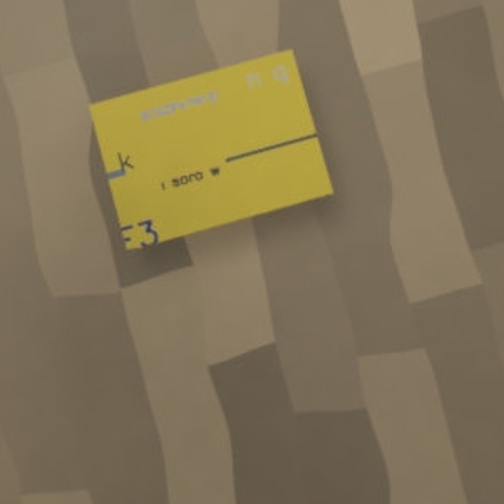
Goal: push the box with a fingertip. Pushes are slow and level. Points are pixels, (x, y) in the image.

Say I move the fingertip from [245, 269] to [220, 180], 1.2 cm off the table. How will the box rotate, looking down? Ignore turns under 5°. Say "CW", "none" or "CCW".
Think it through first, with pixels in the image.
In the image, it goes mostly up.
The center of mass is at [213, 151].
The push's line passes through the center of mass.
Pushing up, through the center of mass, slides it with almost no turn.
Answer: none
